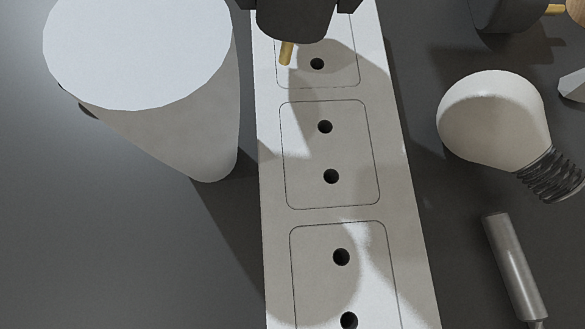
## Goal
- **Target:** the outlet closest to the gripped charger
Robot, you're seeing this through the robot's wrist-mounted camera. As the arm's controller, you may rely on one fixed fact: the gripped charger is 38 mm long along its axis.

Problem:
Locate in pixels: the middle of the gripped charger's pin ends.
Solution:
(284, 44)
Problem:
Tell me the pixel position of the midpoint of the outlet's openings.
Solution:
(314, 43)
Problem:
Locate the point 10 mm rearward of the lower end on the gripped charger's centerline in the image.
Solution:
(289, 22)
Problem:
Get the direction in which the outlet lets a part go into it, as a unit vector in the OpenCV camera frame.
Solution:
[-0.07, 0.31, 0.95]
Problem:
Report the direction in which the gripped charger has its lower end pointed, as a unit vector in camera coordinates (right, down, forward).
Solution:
[-0.18, 0.46, 0.87]
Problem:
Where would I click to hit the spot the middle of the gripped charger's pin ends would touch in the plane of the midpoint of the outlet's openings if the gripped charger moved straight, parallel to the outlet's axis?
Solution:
(284, 50)
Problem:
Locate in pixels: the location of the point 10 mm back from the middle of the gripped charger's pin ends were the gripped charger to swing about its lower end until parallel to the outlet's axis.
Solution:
(286, 25)
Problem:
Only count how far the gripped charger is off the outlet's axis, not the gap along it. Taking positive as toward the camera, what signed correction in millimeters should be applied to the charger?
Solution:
-5.4 mm
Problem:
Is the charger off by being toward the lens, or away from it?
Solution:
Toward the lens, 5.4 mm.
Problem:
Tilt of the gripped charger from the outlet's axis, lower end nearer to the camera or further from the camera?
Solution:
nearer
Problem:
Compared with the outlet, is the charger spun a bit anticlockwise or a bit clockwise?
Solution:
clockwise
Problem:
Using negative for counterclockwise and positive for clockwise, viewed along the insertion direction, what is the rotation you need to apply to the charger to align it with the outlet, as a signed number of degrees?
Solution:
-7°
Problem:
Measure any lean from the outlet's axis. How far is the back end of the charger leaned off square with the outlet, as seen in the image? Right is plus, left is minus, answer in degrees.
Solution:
5°
